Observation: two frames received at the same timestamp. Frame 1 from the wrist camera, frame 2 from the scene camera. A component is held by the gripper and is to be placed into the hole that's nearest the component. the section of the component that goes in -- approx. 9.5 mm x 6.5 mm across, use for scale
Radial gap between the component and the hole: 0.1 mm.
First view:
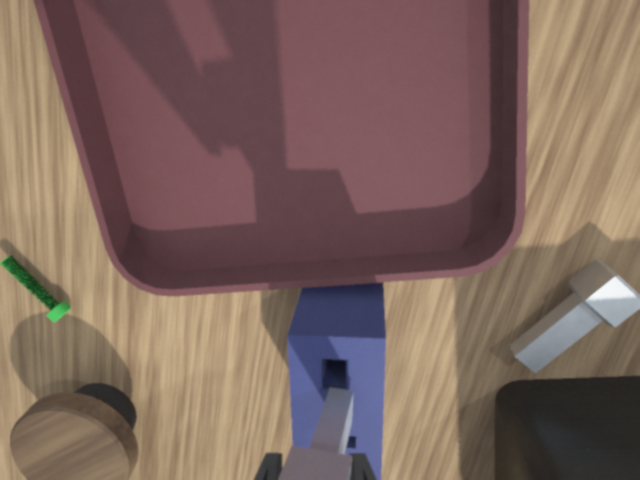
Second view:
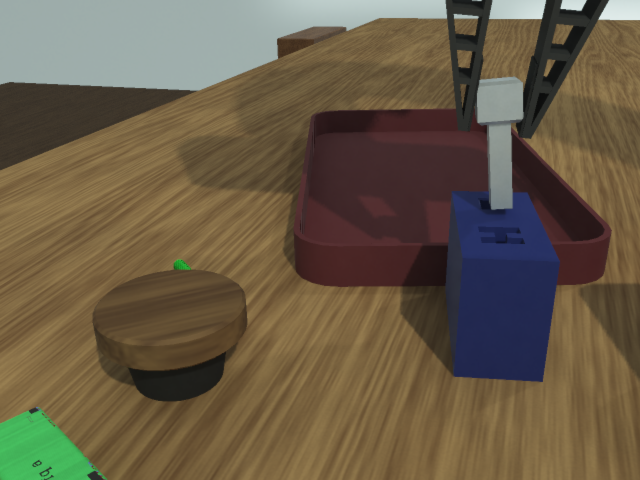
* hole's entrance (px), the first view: (334, 375)
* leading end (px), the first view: (341, 404)
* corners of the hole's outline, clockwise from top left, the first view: (321, 359), (346, 361), (346, 391), (322, 389)
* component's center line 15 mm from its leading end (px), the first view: (331, 438)
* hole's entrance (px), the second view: (491, 203)
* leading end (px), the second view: (500, 205)
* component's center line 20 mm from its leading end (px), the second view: (499, 144)
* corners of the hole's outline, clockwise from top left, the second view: (479, 198), (499, 199), (503, 209), (482, 208)
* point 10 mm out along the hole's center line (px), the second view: (493, 175)
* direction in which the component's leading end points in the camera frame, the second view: [0.11, 0.95, 0.29]
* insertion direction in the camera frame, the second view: [0.02, 0.91, 0.41]
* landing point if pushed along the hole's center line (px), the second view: (499, 212)
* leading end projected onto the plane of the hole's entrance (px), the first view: (341, 398)
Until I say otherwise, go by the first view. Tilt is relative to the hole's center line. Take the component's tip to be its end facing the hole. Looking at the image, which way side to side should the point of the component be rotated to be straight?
Left
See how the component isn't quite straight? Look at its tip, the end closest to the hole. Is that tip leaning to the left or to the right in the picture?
Right
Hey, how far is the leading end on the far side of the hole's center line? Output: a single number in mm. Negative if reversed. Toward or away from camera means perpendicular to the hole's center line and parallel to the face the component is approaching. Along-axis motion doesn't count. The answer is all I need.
7
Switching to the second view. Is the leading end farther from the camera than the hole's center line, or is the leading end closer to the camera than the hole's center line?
closer
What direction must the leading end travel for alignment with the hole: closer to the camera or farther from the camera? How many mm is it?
7 mm farther
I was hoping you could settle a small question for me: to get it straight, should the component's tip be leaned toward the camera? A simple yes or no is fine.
No
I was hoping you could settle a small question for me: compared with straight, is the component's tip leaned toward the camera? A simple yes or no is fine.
Yes
